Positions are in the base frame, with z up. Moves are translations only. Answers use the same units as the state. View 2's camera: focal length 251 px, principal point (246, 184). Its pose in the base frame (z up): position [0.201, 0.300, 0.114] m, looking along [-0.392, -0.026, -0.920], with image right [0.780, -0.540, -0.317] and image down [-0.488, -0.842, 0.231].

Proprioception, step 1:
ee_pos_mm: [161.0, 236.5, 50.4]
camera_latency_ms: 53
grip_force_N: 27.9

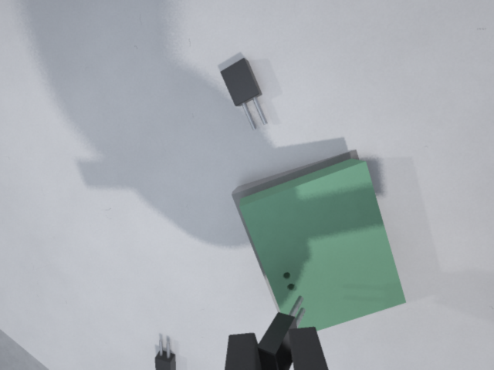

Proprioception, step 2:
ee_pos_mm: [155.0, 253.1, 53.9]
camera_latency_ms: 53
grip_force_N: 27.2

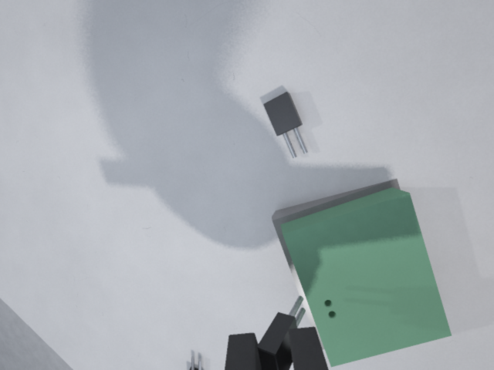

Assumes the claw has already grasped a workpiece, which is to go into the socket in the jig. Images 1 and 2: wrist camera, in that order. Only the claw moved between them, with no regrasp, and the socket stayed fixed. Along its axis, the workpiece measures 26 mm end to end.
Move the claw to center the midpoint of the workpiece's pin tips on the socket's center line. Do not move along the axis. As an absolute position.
[161.4, 241.1, 51.4]

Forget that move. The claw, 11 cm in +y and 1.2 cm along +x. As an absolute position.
[167.0, 363.1, 53.9]

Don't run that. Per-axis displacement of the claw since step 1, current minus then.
[-6.0, 16.6, 3.5]

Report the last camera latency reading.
53 ms
